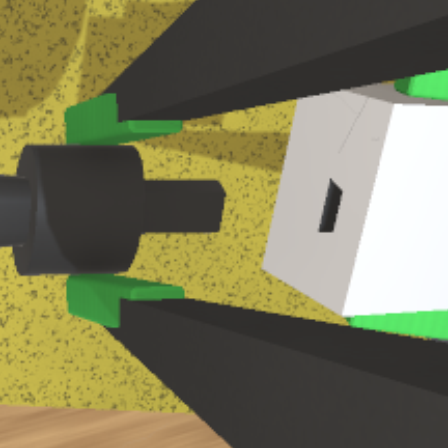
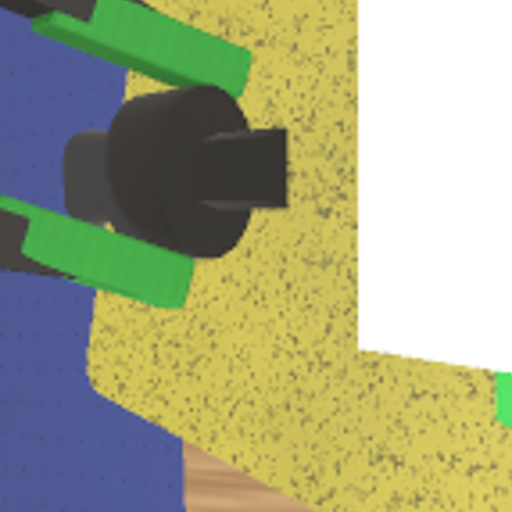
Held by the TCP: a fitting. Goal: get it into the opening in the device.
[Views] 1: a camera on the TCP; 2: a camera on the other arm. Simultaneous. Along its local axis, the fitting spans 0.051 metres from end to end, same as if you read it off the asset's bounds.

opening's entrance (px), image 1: [331, 208]
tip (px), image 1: [219, 209]
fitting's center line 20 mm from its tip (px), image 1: [102, 210]
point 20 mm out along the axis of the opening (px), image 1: [233, 209]
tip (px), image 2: [277, 167]
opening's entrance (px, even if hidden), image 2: [419, 170]
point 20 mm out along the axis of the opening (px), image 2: [294, 168]
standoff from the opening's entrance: 22.9 mm
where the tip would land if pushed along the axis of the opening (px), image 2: [419, 169]
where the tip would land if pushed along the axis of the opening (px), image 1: [331, 208]
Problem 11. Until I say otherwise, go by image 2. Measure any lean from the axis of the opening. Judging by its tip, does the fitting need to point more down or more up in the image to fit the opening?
down
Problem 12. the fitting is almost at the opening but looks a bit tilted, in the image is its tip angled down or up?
its tip is angled up.
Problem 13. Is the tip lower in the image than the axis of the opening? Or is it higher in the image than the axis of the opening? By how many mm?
0.1 mm higher
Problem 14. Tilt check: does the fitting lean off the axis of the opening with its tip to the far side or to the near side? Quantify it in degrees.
7° to the near side
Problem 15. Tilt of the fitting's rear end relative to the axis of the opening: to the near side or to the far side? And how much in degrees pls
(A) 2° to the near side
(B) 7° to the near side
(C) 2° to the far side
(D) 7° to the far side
D
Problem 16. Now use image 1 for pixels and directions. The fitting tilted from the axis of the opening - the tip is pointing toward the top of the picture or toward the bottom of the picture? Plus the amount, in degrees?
0°
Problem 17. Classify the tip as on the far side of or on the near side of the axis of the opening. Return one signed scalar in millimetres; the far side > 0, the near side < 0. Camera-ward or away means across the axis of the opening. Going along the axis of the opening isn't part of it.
-0.1
